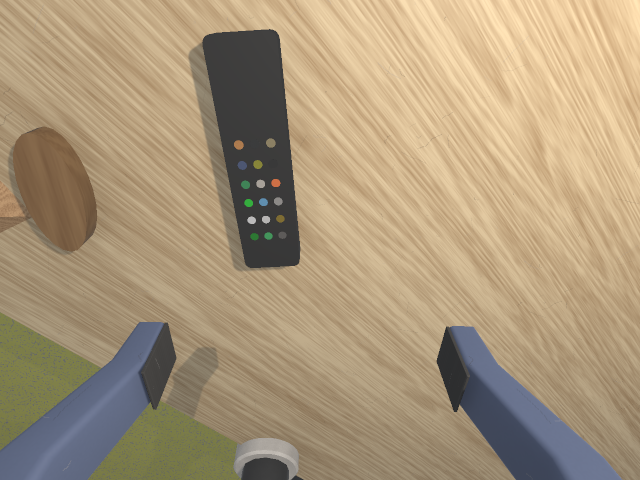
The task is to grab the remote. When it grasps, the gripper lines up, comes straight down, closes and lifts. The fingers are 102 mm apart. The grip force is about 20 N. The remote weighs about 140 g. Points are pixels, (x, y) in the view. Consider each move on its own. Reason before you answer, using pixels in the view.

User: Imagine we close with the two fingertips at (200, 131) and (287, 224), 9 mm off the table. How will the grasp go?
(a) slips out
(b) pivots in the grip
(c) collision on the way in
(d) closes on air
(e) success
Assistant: Way in: a finger hits the remote at (295, 224).
Answer: c

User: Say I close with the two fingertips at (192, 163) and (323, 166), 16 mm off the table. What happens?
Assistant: Way in: clear.
The fingers overlap it by 4 mm from their tips.
Width at the pads: 50 mm
Once gripped, the pads press on it about 5° from head-on.
Weight: about 140 g
Center of mass: (260, 164), 3 mm horizontally from the middle of where it's gripped
The pads can hold that.
Answer: It's held firmly, and lifts cleanly.

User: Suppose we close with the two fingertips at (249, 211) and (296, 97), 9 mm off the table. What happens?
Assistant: Way in: a finger hits the remote at (257, 221).
Answer: A finger hits the remote on the way in.

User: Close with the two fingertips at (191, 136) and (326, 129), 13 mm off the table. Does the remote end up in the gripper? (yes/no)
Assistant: Way in: clear.
The fingers overlap it by 7 mm from their tips.
Width at the pads: 48 mm
Once gripped, the pads press on it head-on.
Weight: about 140 g
Center of mass: (260, 164), 25 mm horizontally from the middle of where it's gripped
The pads can hold that.
Answer: yes

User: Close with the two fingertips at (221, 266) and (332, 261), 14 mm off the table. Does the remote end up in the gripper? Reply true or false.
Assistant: Way in: clear.
The fingers overlap it by 6 mm from their tips.
Width at the pads: 48 mm
Once gripped, the pads press on it head-on.
Weight: about 140 g
Center of mass: (260, 164), 90 mm horizontally from the middle of where it's gripped
The pads can hold that.
Answer: true

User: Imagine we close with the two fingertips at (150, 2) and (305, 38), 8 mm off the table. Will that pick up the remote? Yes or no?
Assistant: Way in: clear.
The fingers overlap it by 12 mm from their tips.
They only catch its edge, so the first finger pushes it aside.
Answer: No

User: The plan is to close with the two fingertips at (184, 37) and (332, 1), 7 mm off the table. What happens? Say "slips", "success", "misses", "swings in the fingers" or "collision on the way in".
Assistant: Way in: clear.
The fingers overlap it by 13 mm from their tips.
They meet a corner or a slope.
That's too steep for friction to hold.
Answer: slips

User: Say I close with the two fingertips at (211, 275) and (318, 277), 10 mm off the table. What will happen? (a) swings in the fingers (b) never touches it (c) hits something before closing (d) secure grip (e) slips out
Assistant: Way in: clear.
Between the pads: nothing. They close 7 mm to the side of it.
Answer: b
